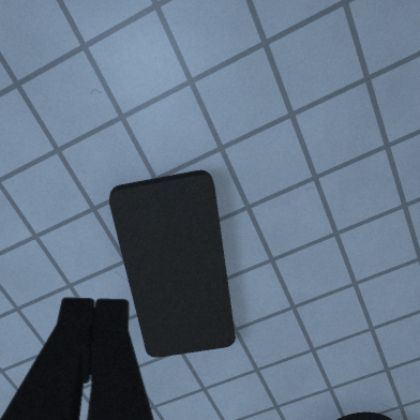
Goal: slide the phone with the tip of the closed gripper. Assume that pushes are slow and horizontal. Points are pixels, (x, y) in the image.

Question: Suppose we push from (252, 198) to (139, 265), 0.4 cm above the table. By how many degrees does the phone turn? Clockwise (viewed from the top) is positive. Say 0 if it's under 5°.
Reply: -42
